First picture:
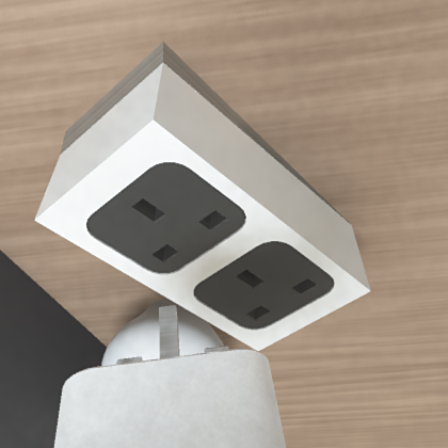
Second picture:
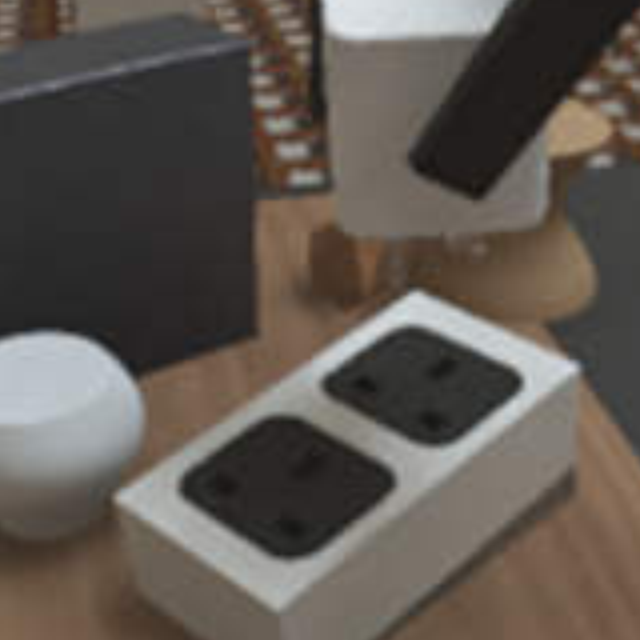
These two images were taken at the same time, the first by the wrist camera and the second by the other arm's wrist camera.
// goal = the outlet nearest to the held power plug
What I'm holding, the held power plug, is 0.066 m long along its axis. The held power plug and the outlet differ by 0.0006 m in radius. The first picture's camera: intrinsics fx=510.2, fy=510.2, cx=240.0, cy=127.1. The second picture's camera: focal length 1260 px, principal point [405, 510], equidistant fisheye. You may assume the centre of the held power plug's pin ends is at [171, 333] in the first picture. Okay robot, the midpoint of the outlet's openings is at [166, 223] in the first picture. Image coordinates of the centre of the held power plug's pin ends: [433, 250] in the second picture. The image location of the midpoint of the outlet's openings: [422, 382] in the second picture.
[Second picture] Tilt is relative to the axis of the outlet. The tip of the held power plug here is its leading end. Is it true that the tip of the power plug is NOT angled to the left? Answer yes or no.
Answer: no

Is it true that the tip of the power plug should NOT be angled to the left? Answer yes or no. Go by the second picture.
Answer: yes

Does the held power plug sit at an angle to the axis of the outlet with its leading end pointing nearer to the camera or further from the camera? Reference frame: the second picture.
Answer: further

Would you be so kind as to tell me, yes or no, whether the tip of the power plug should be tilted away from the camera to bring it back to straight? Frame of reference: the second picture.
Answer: No

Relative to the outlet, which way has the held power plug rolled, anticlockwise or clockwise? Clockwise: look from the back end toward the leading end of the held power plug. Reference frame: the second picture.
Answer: clockwise

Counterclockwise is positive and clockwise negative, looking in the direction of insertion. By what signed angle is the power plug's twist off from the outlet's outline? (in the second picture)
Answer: -43°

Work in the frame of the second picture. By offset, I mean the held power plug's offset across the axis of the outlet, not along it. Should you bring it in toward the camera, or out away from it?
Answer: Out away from it

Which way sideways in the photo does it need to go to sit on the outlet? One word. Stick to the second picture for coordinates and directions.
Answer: left

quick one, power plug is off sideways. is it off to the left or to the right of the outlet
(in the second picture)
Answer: to the right
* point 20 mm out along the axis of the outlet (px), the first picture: [160, 275]
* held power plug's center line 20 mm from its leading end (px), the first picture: [173, 416]
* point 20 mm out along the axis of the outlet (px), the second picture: [419, 315]
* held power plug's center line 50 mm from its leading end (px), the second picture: [433, 54]
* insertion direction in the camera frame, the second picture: [0.04, 0.73, 0.69]
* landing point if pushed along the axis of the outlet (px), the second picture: [439, 392]
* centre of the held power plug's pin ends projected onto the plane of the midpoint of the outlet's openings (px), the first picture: [180, 214]
